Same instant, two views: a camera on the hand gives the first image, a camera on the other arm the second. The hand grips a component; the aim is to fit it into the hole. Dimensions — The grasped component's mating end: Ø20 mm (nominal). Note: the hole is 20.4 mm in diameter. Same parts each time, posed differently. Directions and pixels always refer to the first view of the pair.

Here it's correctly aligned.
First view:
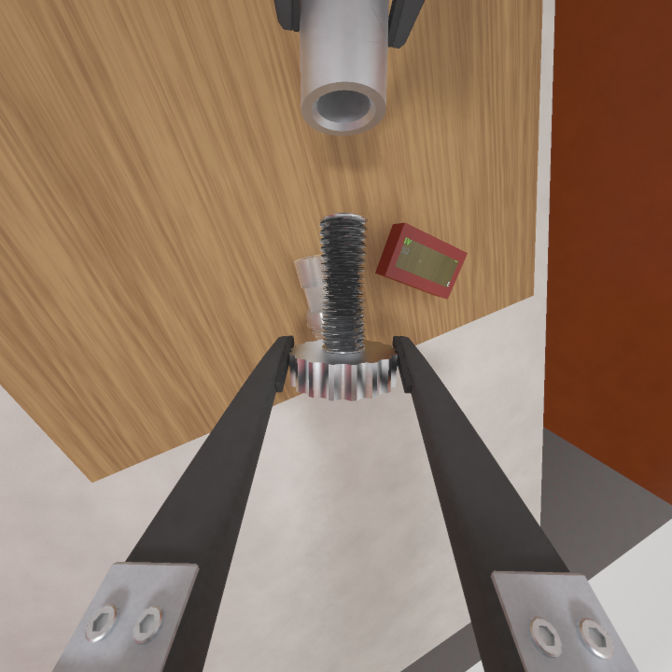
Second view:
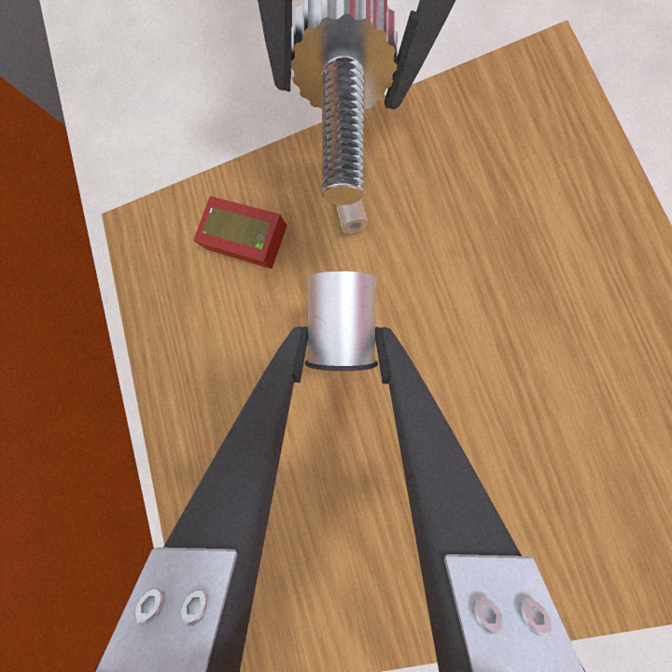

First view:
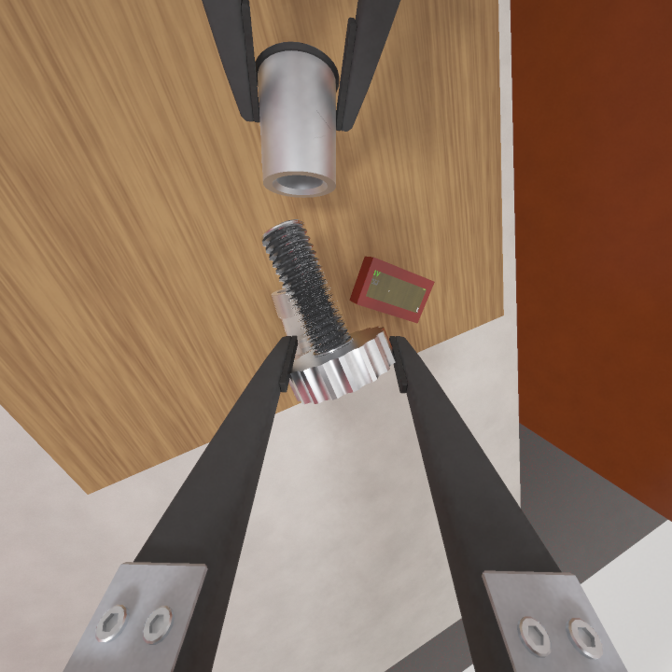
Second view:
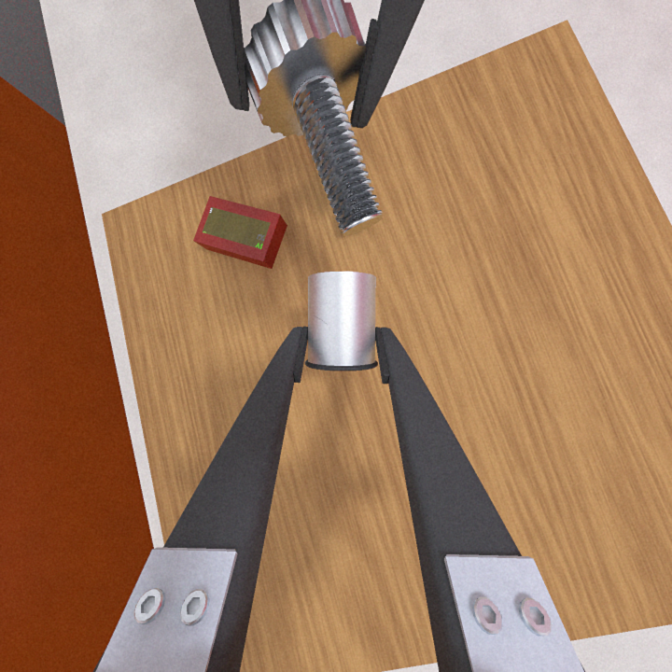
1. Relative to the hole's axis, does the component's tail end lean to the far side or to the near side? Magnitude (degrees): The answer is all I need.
7° to the near side
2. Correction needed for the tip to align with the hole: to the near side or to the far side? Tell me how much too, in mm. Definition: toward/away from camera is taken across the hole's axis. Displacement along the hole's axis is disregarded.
9.5 mm to the far side
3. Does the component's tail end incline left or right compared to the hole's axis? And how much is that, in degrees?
22° right

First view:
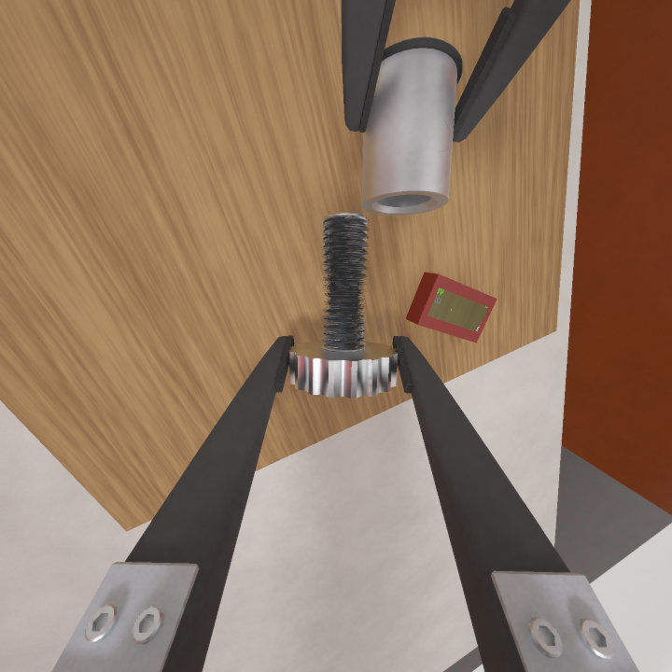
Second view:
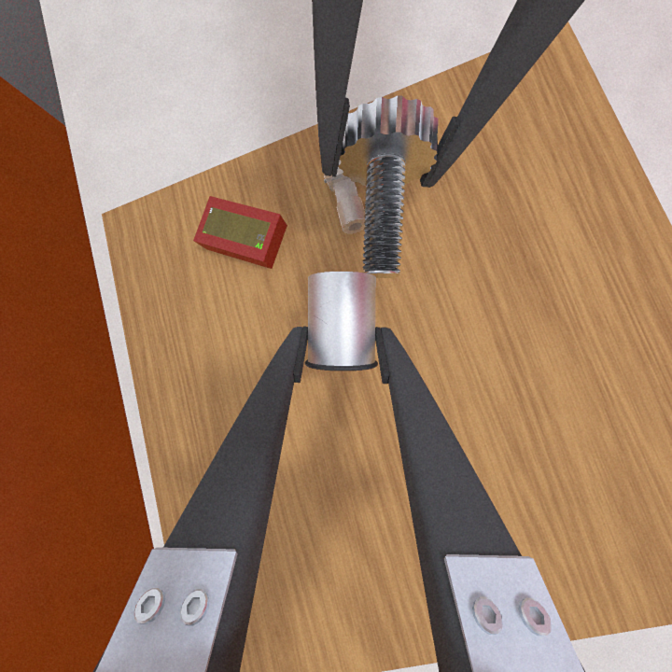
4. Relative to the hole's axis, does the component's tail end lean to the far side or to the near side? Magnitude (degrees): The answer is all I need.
3° to the near side
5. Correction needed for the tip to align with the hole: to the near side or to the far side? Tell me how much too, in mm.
4.8 mm to the near side
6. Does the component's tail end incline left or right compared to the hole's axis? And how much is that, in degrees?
1° left

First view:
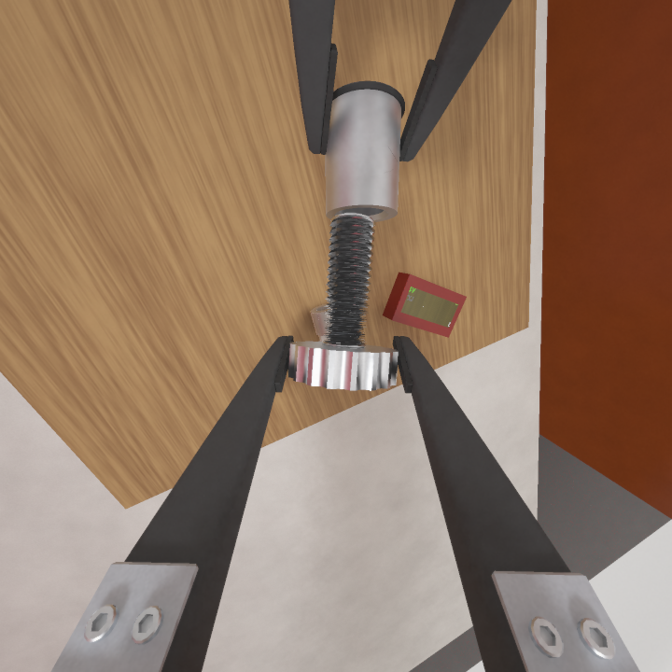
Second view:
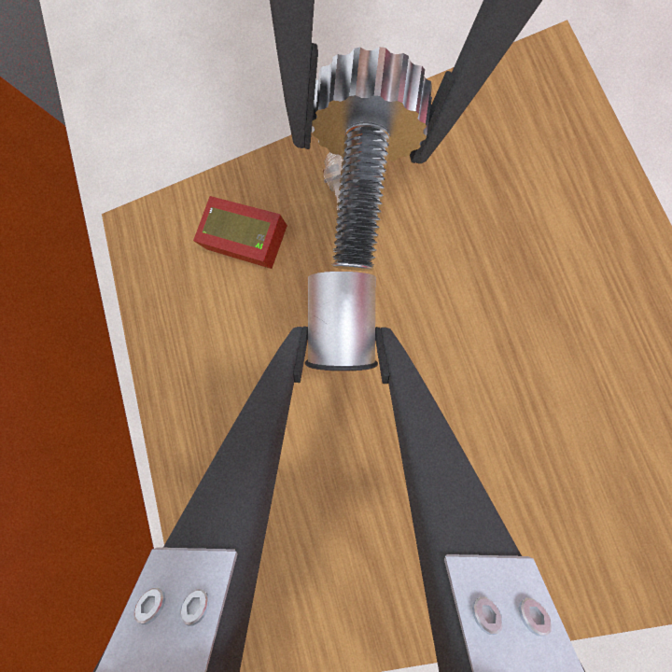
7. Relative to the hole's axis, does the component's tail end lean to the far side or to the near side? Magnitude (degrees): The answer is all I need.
9° to the near side
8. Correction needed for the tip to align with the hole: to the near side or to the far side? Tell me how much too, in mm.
5.2 mm to the far side
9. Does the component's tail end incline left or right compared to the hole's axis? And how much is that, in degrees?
4° left

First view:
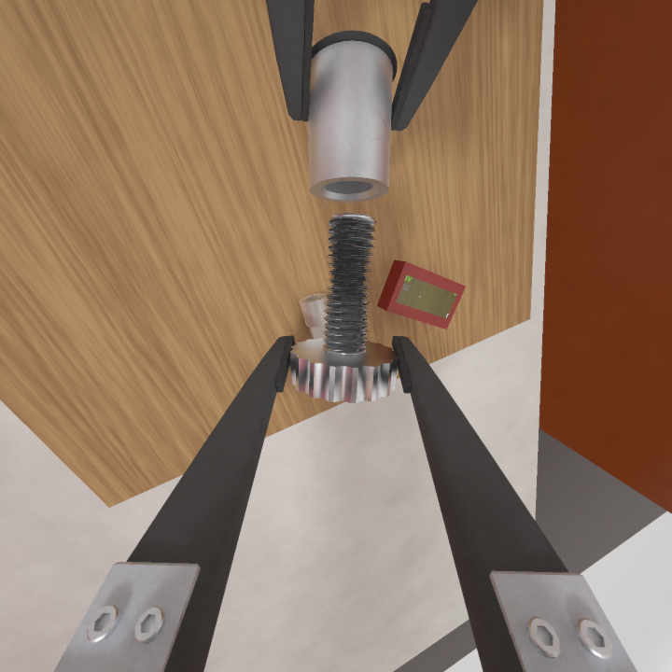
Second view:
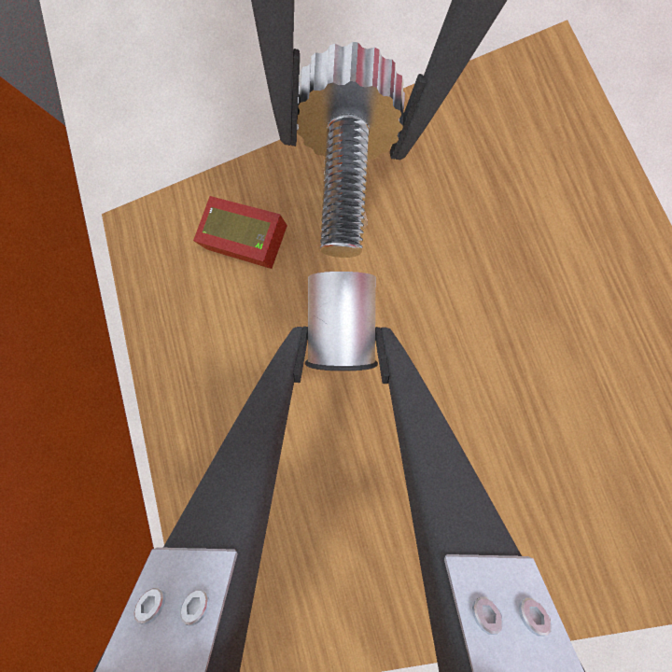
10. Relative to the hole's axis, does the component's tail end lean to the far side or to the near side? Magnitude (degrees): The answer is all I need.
0°
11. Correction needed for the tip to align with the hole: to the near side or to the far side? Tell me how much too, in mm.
3.6 mm to the far side
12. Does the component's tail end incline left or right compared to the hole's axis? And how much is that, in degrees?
3° left
